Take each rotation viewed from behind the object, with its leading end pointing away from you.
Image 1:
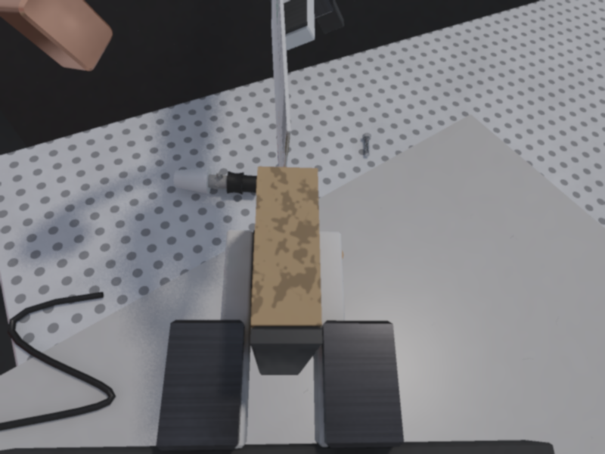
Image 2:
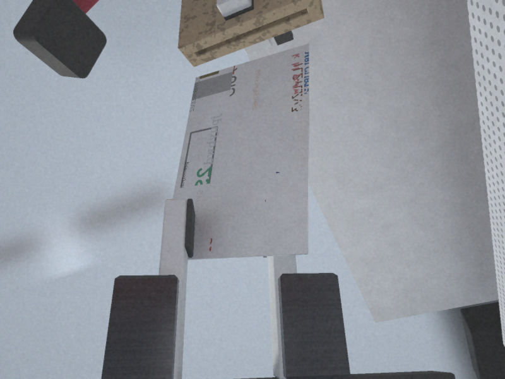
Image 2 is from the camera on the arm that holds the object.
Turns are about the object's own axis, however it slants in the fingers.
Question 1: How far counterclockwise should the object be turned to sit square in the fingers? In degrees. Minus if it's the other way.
-30
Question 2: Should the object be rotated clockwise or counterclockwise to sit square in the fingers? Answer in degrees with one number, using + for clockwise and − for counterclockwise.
30
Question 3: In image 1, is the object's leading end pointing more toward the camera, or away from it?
toward
